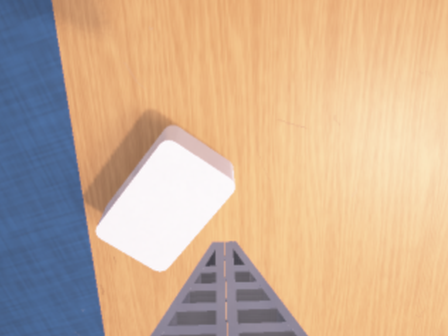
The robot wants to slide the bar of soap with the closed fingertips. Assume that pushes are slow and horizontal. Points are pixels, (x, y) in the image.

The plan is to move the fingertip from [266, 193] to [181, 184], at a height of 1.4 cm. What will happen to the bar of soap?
It slides, and turns counterclockwise by about 30° (seen from above).
